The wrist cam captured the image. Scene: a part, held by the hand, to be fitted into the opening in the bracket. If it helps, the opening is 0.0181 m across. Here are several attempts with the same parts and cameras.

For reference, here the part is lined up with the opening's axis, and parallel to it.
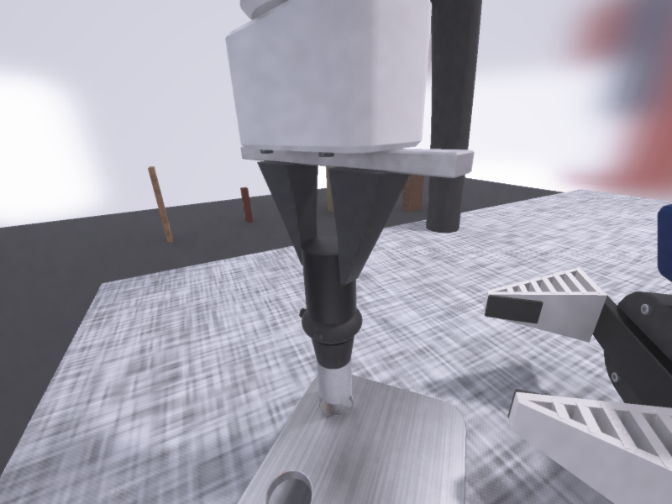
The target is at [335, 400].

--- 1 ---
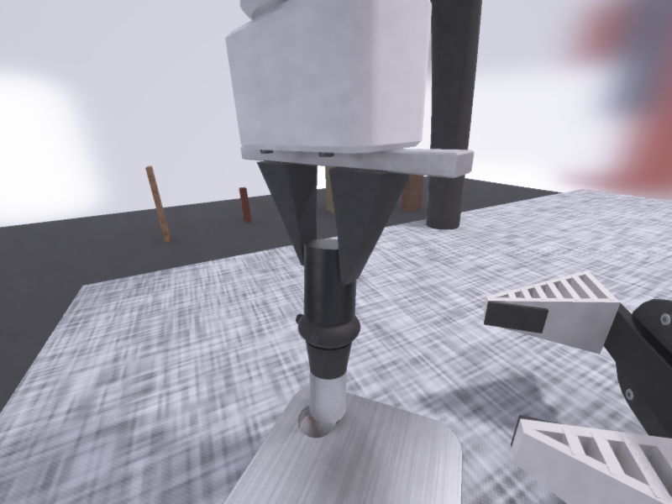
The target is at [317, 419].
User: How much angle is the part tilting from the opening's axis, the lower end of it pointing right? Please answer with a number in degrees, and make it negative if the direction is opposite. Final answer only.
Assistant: -4
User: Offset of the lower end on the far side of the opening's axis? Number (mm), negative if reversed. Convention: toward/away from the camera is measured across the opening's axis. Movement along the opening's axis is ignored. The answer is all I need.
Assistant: 3
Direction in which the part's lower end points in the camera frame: [-0.03, 0.98, 0.22]

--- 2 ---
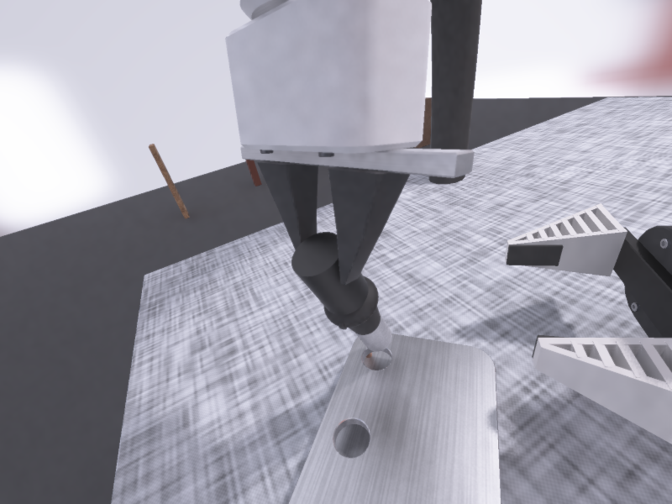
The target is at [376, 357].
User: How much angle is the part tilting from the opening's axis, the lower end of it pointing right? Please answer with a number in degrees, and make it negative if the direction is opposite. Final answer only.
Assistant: 13
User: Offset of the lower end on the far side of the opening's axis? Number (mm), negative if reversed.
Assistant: 3
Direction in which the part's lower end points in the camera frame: [0.40, 0.61, 0.68]

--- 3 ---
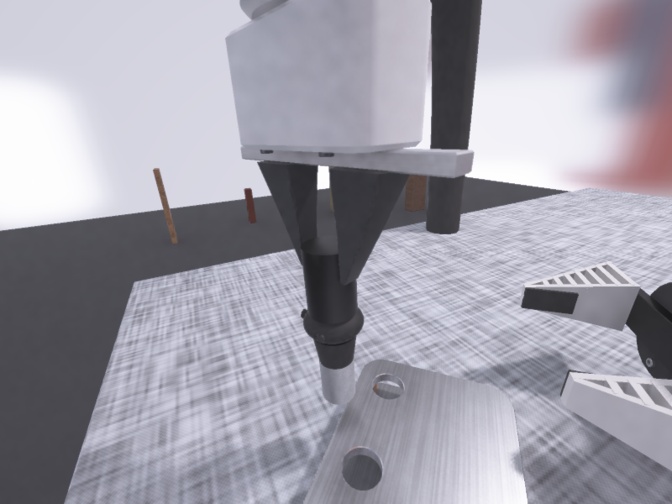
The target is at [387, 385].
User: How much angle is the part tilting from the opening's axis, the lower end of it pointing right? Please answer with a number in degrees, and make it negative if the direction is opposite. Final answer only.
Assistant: 1
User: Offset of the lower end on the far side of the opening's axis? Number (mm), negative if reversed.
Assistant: -14
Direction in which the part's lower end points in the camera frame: [0.06, 0.92, 0.38]

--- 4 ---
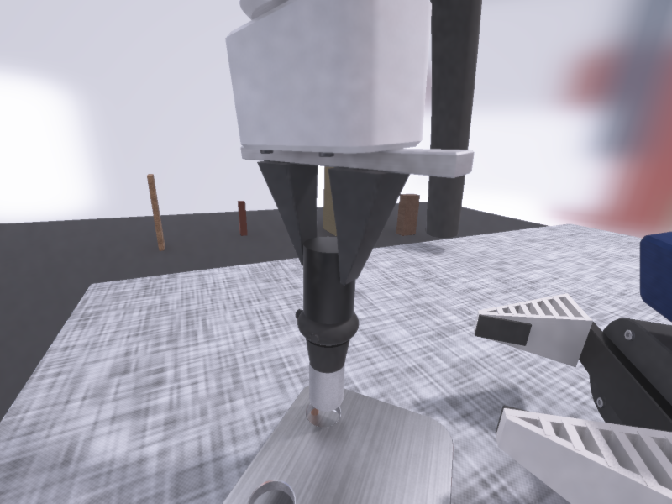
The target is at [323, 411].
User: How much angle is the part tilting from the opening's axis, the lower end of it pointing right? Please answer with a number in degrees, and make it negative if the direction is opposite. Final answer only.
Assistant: 0
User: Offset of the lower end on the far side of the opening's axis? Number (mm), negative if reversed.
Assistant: -1
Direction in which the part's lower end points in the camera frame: [-0.03, 0.95, 0.32]

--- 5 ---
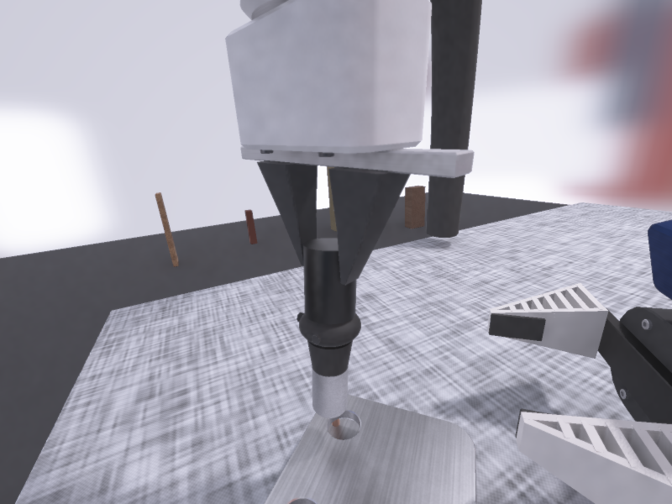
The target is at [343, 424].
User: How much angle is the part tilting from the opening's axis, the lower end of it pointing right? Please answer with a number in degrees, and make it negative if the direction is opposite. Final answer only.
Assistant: -5
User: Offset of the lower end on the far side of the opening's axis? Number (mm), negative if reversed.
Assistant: -5
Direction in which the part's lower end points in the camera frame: [-0.01, 0.96, 0.26]

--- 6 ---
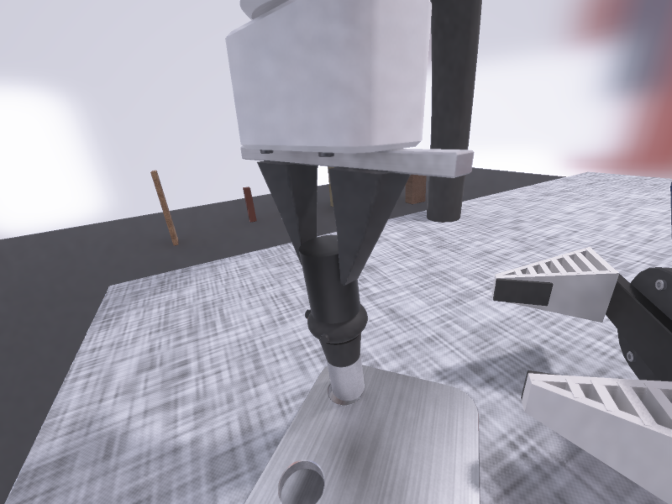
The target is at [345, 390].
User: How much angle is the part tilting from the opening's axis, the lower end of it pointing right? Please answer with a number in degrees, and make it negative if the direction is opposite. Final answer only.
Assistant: 3
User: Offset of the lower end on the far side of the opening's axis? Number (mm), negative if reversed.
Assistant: 1
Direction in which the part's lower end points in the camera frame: [0.13, 0.91, 0.40]

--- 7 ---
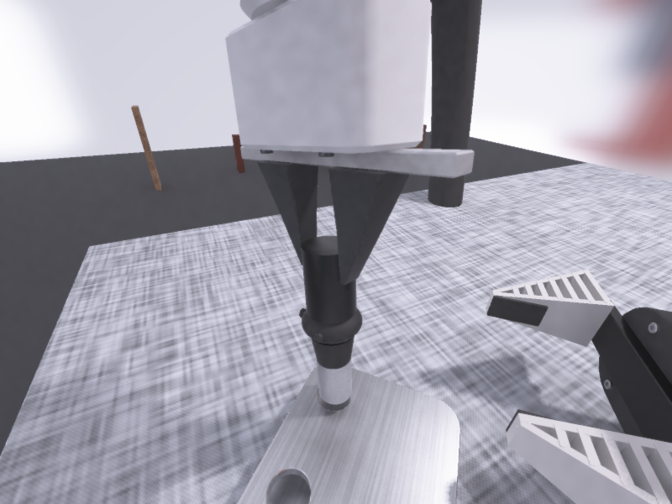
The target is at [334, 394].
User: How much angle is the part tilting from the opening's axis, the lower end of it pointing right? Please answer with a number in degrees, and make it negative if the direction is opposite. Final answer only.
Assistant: 3
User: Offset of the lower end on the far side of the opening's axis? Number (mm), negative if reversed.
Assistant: -2
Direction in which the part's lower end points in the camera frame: [0.03, 0.92, 0.38]
